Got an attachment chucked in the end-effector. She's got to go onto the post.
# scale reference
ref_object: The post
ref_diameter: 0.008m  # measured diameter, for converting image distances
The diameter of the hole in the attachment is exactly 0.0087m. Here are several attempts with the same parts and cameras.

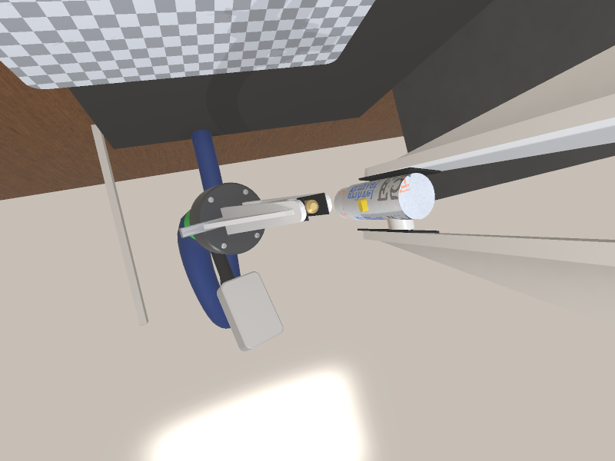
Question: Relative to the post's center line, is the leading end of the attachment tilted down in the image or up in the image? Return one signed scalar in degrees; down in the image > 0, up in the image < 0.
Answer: 0.0

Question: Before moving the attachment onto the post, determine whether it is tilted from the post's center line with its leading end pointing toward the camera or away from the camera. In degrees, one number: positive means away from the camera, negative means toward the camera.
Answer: 0.0
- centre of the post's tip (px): (313,206)
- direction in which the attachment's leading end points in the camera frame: [-0.41, -0.02, 0.91]
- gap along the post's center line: 0.0375 m

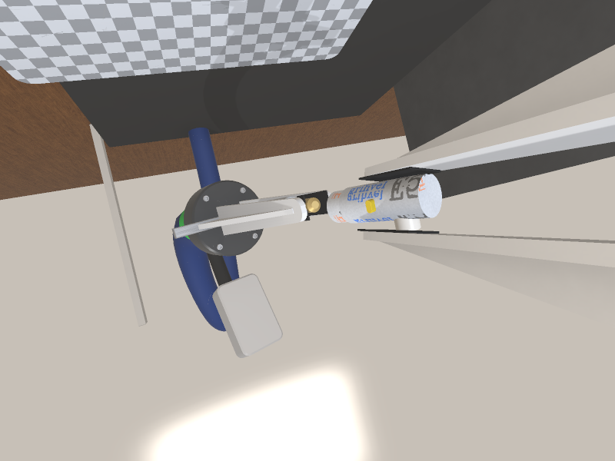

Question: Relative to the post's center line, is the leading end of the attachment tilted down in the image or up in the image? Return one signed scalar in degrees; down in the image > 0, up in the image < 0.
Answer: 1.5

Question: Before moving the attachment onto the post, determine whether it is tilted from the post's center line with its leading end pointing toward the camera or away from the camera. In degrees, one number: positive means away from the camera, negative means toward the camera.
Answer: -16.3
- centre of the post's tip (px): (315,204)
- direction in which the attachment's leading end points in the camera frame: [-0.64, 0.04, 0.76]
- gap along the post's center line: 0.0240 m

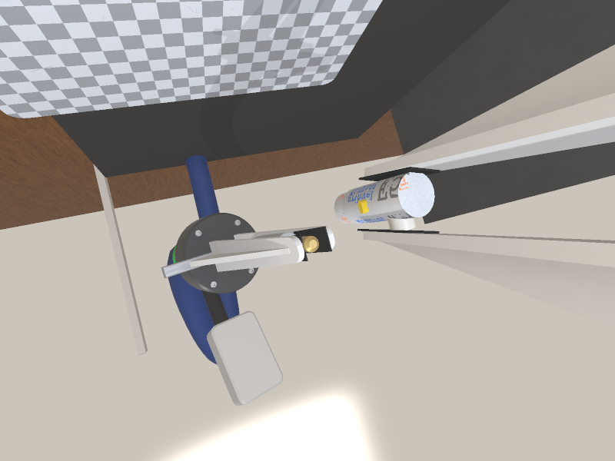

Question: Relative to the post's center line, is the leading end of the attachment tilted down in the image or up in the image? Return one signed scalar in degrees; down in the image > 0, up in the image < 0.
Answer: 0.0

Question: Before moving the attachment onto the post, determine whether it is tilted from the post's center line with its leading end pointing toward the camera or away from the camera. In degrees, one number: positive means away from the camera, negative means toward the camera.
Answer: 0.0
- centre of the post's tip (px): (313,244)
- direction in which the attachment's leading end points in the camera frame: [-0.41, 0.04, 0.91]
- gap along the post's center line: 0.0091 m

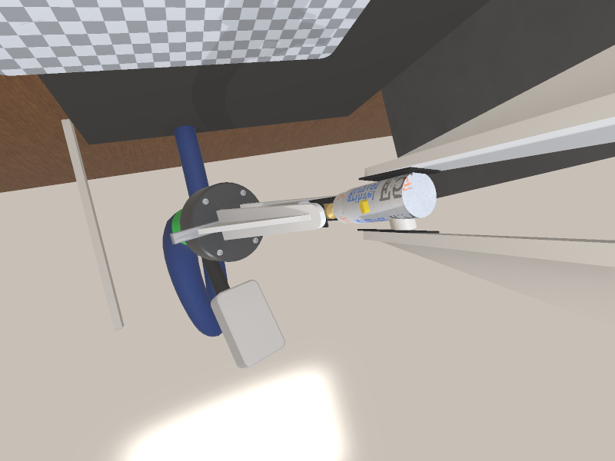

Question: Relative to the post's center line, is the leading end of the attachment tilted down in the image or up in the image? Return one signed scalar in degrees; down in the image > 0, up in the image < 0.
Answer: 3.6

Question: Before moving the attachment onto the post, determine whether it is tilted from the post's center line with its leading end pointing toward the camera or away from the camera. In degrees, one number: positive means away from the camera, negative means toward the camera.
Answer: 0.6
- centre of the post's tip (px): (335,210)
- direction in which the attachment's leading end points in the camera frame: [-0.45, 0.04, 0.89]
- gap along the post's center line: 0.0110 m

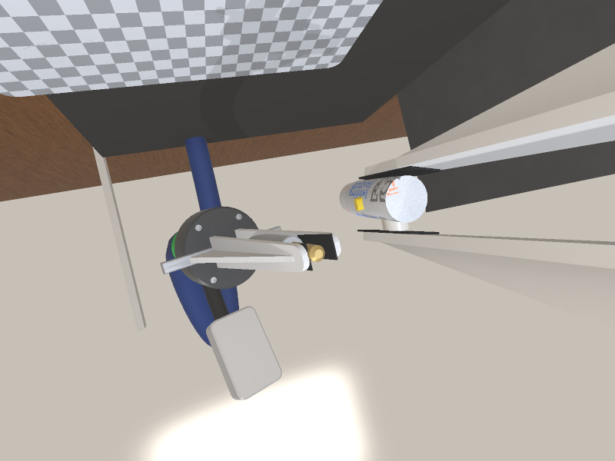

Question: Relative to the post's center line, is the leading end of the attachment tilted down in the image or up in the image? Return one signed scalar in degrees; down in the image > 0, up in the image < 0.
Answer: -4.6

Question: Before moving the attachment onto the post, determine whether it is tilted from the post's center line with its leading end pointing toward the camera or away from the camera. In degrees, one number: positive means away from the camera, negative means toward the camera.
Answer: 9.1
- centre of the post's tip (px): (318,253)
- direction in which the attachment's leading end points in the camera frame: [-0.26, -0.10, 0.96]
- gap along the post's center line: 0.0014 m

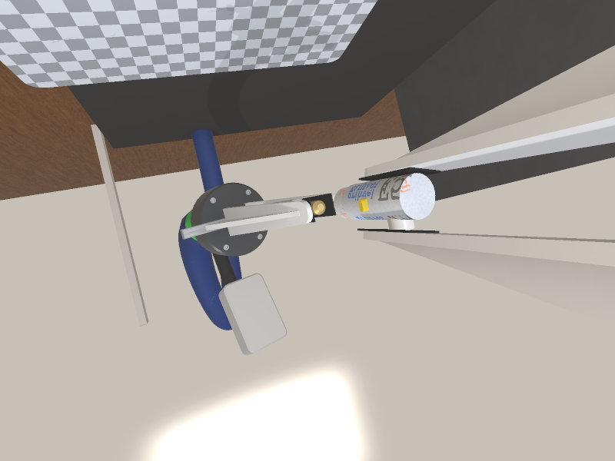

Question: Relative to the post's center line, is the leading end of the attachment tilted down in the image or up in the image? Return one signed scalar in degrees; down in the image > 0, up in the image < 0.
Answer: -0.3

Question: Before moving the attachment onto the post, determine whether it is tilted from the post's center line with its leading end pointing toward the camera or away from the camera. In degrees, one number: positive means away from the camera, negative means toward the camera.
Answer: -0.7
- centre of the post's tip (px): (320,207)
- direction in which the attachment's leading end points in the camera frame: [-0.42, -0.03, 0.91]
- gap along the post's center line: 0.0299 m

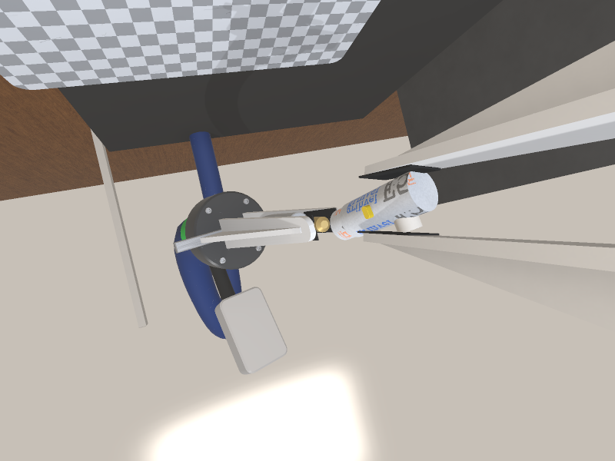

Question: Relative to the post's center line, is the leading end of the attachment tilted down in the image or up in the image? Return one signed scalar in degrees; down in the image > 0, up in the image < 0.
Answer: 16.2

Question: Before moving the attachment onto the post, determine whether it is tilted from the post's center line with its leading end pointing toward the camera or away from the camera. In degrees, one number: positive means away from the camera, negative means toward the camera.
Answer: -9.1
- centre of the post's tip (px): (324,224)
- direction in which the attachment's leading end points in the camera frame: [-0.53, 0.26, 0.81]
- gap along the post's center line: 0.0141 m

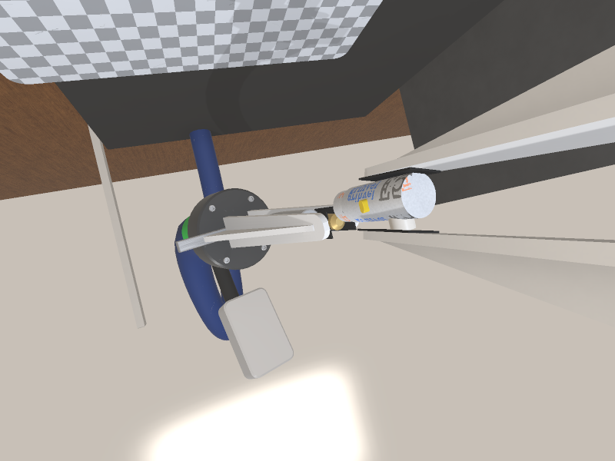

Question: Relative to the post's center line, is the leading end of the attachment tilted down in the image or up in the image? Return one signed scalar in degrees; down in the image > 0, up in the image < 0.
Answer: 2.3

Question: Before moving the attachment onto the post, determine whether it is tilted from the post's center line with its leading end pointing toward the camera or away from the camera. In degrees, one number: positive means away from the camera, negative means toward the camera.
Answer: -1.8
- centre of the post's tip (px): (339,221)
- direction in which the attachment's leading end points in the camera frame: [-0.44, 0.02, 0.90]
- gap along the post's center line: 0.0005 m
